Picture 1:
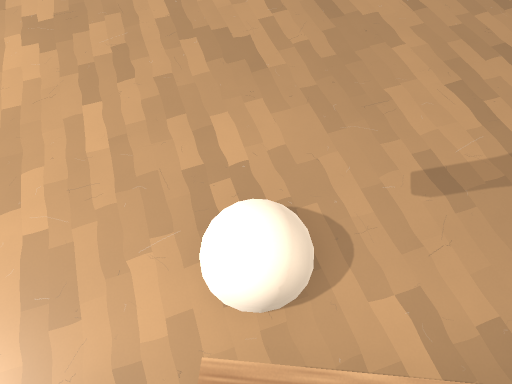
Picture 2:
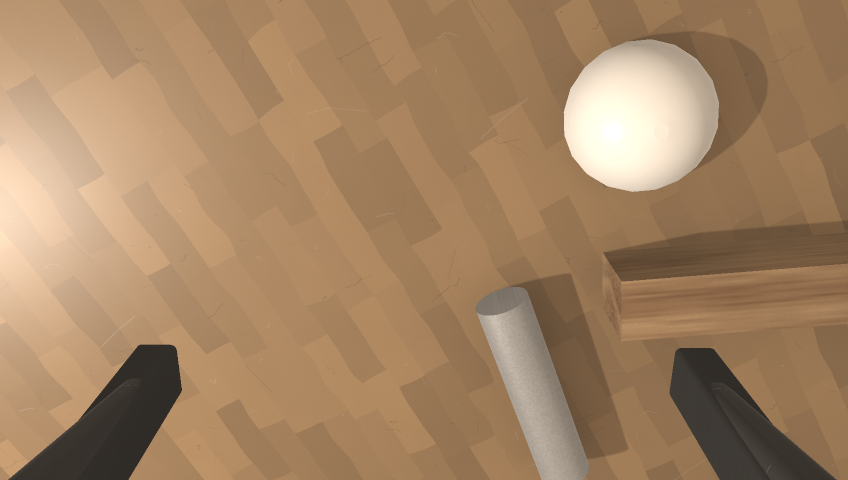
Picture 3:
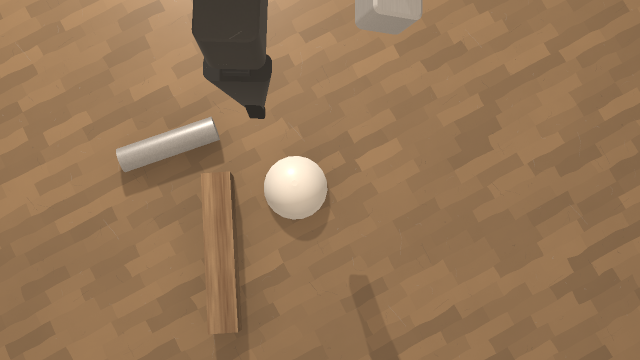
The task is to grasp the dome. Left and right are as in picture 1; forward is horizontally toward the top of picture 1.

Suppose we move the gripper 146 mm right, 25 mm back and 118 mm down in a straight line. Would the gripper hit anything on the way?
No.
